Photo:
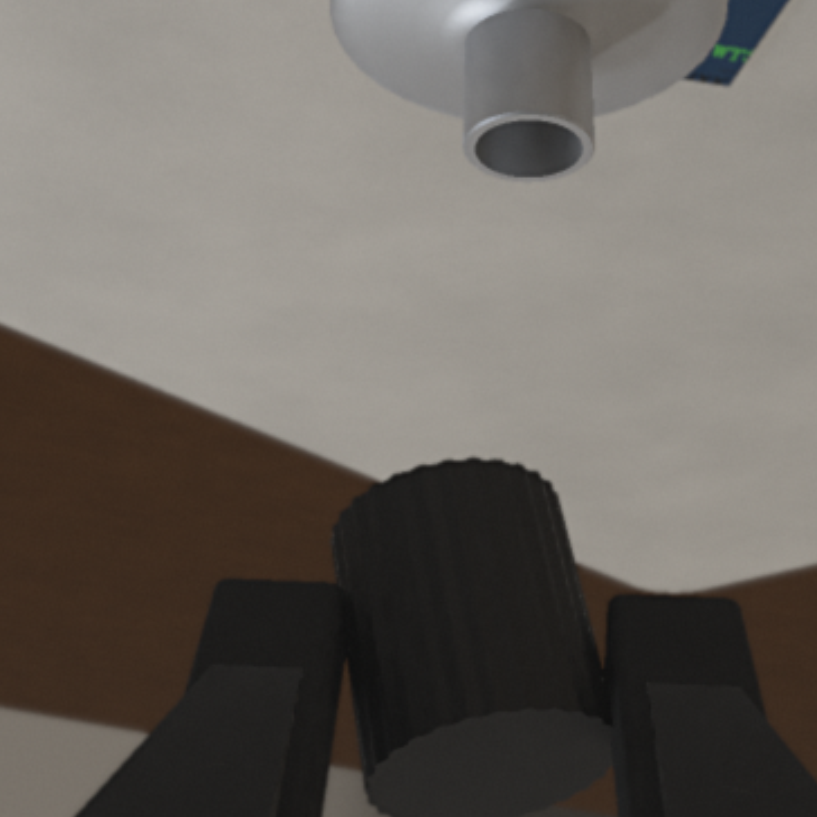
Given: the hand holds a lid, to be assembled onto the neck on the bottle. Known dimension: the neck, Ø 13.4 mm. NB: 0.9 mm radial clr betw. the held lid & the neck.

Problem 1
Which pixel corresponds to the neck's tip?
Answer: (528, 149)
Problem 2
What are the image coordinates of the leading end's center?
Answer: (445, 524)
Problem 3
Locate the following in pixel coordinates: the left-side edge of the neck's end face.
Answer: (462, 149)
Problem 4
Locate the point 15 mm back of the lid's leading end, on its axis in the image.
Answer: (479, 696)
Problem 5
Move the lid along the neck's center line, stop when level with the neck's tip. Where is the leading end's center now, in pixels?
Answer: (453, 115)
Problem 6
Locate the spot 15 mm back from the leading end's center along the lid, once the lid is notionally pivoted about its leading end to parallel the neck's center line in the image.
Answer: (442, 712)
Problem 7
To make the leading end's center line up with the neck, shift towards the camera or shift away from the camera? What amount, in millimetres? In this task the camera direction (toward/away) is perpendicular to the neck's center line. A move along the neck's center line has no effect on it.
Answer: 6.2 mm away
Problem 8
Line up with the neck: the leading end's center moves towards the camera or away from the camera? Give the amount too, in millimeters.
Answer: 6.2 mm away
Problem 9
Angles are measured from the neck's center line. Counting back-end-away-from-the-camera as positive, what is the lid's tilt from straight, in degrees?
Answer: -11.1 degrees
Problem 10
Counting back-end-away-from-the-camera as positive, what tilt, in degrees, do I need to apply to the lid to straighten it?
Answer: 11.1 degrees
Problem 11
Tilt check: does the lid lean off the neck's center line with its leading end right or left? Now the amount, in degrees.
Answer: 11.3° left
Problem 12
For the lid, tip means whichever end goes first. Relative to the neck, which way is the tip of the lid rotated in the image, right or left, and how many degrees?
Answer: Left, 11.3 degrees
